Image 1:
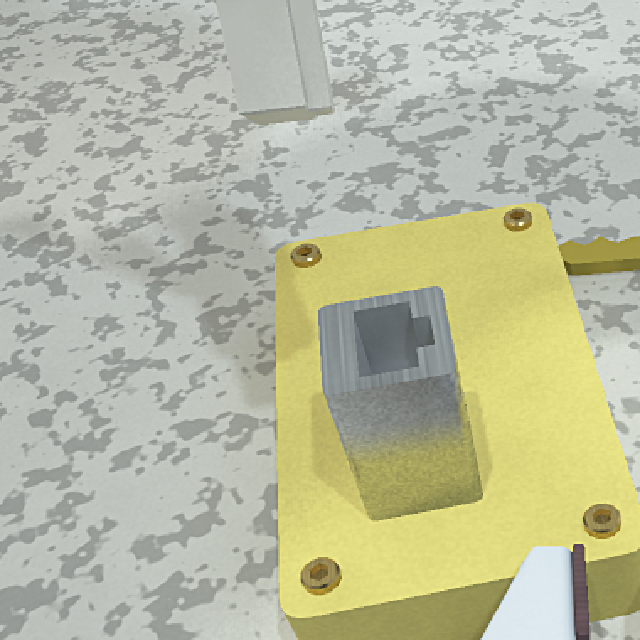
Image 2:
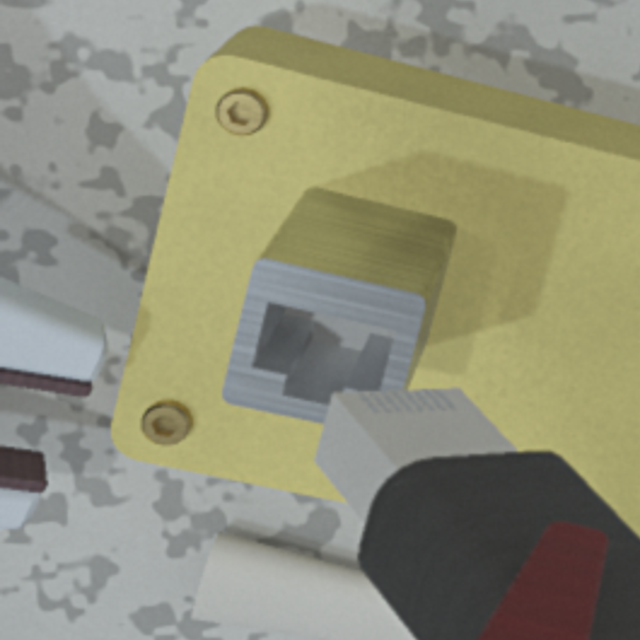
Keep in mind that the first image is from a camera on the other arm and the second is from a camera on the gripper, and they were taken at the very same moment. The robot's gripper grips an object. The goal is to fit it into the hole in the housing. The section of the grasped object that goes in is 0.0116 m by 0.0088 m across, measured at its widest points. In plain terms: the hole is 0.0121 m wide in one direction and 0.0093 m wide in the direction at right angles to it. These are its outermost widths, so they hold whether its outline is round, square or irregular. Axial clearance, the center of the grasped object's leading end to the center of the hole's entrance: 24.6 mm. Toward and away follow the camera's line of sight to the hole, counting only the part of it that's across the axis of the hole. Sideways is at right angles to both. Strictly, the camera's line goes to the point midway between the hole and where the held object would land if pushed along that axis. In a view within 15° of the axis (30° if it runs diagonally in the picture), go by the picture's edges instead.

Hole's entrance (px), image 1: [385, 338]
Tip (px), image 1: [281, 117]
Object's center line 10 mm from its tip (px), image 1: [261, 13]
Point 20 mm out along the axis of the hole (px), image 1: [345, 193]
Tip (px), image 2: [387, 422]
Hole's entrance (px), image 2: [323, 349]
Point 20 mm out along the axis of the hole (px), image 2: [280, 432]
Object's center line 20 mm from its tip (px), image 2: [492, 544]
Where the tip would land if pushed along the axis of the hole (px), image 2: [427, 321]
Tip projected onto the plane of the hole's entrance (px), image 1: [338, 299]
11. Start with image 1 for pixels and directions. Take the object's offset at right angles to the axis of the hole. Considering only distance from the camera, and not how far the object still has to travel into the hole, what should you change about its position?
Move it closer to the camera
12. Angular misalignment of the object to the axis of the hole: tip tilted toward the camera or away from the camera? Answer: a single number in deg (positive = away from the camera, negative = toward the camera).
-33
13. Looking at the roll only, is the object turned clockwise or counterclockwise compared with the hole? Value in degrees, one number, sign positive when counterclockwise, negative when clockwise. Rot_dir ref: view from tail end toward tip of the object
0
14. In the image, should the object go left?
No
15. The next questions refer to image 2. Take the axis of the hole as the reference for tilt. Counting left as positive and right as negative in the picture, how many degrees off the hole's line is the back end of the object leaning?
-34°
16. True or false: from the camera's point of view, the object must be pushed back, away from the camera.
True
